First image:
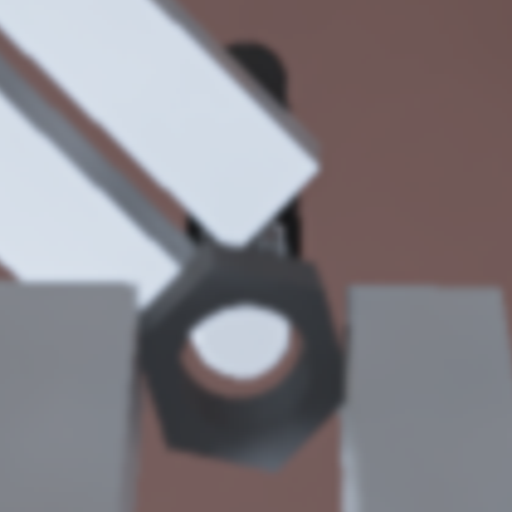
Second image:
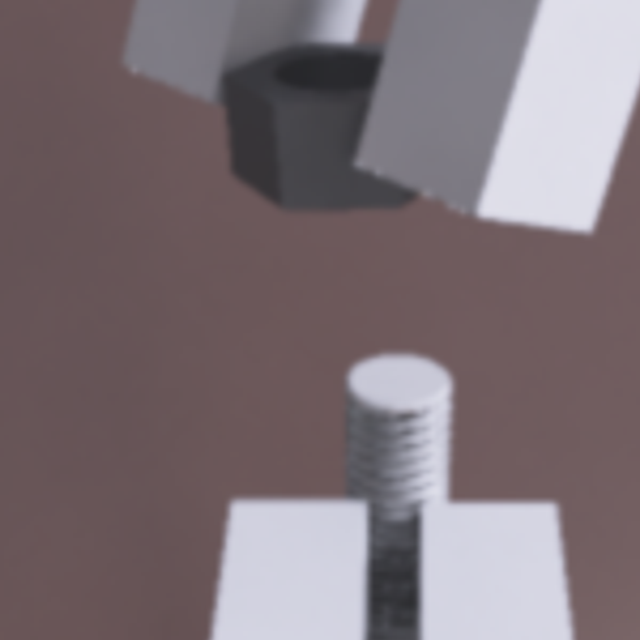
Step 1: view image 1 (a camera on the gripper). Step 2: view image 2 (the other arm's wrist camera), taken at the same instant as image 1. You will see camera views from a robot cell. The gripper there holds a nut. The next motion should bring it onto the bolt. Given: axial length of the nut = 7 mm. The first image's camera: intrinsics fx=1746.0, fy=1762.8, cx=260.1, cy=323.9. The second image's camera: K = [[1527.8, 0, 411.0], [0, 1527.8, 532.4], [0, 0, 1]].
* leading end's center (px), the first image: (239, 338)
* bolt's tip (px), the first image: (242, 330)
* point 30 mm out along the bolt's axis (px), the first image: (239, 480)
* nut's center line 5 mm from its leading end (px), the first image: (243, 361)
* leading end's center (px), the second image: (345, 175)
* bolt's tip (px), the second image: (398, 379)
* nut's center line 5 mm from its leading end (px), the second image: (341, 99)
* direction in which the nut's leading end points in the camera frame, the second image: [0.03, 0.84, 0.54]
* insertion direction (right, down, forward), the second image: [-0.02, 0.82, 0.58]
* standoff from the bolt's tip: 17.1 mm
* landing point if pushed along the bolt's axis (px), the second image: (348, 403)
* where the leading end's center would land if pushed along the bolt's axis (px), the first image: (241, 268)
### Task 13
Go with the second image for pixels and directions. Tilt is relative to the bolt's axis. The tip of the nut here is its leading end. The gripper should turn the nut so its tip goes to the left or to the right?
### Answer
So the tip goes to the left.
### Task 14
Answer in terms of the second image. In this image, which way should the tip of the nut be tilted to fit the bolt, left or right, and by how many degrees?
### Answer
Left, 2 degrees
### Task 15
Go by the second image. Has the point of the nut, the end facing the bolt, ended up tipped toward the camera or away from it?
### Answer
Toward the camera
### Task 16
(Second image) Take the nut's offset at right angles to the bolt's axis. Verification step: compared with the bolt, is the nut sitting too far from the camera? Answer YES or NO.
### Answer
NO
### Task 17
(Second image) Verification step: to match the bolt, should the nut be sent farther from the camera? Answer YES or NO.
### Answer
YES
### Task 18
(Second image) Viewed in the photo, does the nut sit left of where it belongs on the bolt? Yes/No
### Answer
Yes
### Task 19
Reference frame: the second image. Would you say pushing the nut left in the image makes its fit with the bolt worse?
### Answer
Yes
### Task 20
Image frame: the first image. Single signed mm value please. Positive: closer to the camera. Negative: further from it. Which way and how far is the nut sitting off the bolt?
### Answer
5.0
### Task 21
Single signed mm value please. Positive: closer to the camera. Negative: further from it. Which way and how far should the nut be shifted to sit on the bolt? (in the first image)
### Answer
-5.0
